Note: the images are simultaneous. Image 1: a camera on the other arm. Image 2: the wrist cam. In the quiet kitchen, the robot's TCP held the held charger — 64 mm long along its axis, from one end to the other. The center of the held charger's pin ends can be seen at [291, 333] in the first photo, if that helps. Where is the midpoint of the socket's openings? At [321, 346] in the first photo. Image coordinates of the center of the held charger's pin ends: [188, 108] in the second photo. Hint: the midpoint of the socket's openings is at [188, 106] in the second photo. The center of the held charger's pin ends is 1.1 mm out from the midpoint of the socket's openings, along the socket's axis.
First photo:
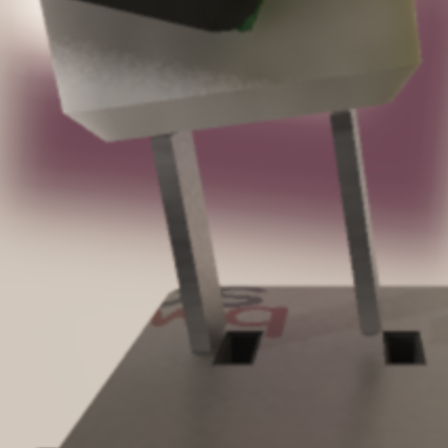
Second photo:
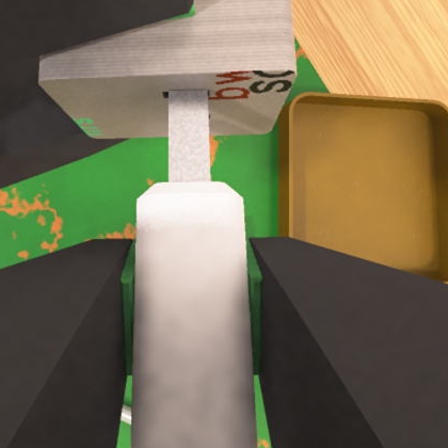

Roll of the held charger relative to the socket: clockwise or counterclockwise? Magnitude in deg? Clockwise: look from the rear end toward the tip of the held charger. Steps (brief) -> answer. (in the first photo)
Across its tip, its midline runs from [201, 343] to [382, 322]
Matched to the socket, that would run from [200, 345] to [382, 321]
So it's rolled about 2° clockwise
Answer: Clockwise, 2°
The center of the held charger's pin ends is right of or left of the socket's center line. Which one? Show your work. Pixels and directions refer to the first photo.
Tip at [291, 333], socket at [321, 346]
Gap along the axis ≈ 1.1 mm
Pushed straight in, it lands at [291, 346]
Its miss has a component of 29.7 px left
Scale that way ≈ 12.93 px/mm
Offset = 29.7 / 12.93 = 2.3 mm
Answer: Left
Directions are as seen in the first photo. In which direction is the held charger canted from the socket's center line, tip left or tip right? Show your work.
Tip at [291, 333]
20 mm back along its center line: [248, 72]
If it were straight, that would be at [286, 69]
The difference has a component of 37.9 px left
At about 14.02 px/mm, that's 37.9 / 14.02 = 2.7 mm
Its rear end leans asin(2.7 / 20) = 8° that way, so its tip points right
Answer: Right
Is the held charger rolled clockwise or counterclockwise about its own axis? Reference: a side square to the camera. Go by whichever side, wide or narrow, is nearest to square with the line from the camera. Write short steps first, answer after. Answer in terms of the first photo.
Across its tip, its midline runs from [201, 343] to [382, 322]
Square to the camera, that would run from [199, 348] to [381, 318]
So it's rolled about 9° clockwise
Answer: Clockwise
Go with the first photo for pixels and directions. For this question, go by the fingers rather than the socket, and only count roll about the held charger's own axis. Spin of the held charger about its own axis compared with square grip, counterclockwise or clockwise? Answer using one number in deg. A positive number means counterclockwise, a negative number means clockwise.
0
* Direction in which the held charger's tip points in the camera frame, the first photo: [0.14, 0.96, 0.25]
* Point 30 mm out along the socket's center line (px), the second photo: [190, 277]
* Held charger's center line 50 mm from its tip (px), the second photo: [193, 434]
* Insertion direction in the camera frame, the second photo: [-0.01, -0.97, 0.23]
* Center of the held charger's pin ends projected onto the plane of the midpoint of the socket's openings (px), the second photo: [188, 102]
